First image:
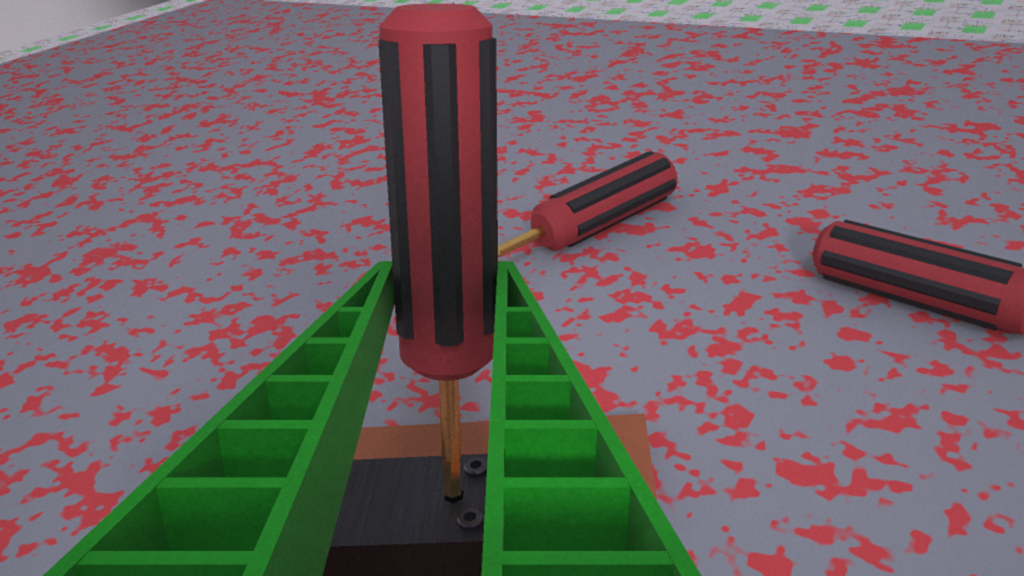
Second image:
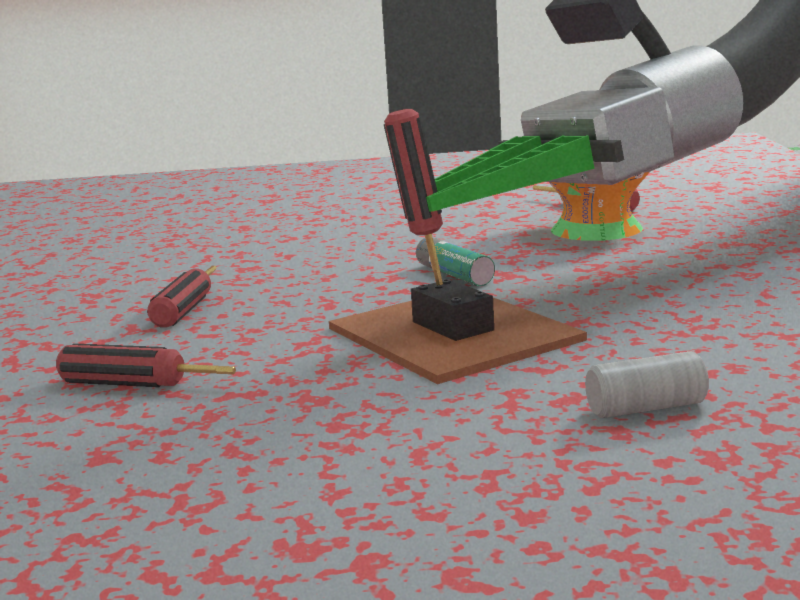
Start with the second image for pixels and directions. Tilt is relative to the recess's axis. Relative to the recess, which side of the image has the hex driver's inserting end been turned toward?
Right
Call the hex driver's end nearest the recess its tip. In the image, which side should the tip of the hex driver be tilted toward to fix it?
Left
